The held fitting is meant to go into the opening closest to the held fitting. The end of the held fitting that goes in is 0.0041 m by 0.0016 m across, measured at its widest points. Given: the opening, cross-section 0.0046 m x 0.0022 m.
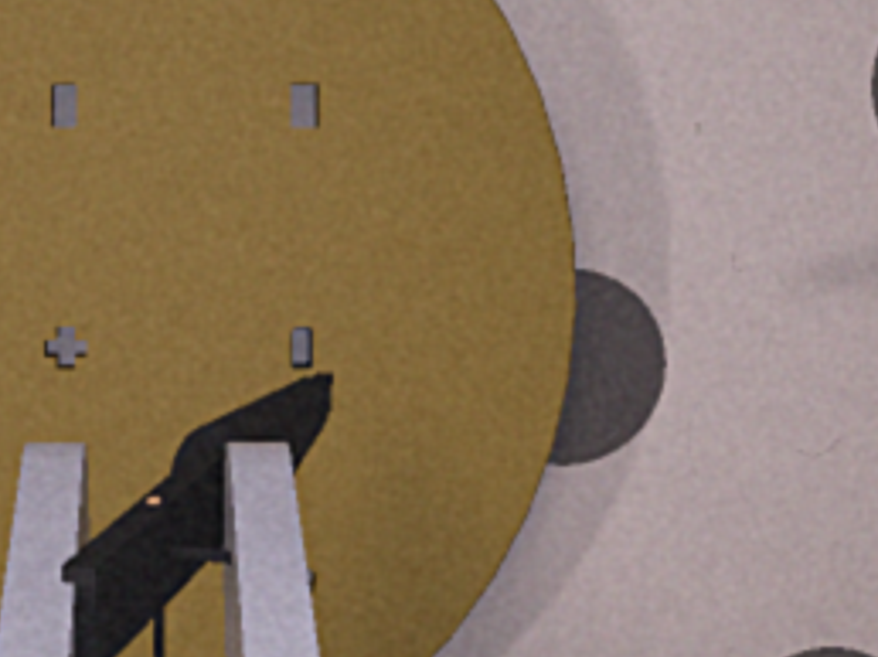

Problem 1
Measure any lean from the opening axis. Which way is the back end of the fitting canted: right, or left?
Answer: It's canted left.

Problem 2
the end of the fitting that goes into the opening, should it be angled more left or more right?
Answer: left

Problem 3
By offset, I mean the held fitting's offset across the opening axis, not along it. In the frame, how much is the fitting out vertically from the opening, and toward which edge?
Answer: 2.0 mm, toward the bottom edge

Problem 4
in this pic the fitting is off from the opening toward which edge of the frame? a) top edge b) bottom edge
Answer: b

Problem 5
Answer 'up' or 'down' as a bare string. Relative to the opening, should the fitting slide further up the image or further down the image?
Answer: up

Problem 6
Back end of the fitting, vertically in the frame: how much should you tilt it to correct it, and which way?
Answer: 7°, up

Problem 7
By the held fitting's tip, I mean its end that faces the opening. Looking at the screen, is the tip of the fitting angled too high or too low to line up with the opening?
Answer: Too high

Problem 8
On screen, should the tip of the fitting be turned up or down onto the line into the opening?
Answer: down
